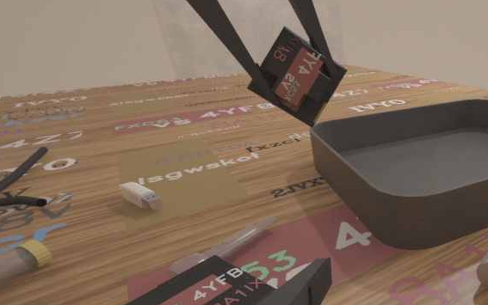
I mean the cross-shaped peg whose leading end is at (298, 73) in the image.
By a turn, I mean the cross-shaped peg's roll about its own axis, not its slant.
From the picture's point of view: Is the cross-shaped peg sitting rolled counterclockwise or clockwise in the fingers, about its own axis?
counterclockwise
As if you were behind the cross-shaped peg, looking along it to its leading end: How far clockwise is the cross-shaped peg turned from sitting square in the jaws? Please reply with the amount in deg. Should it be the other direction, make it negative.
29.9
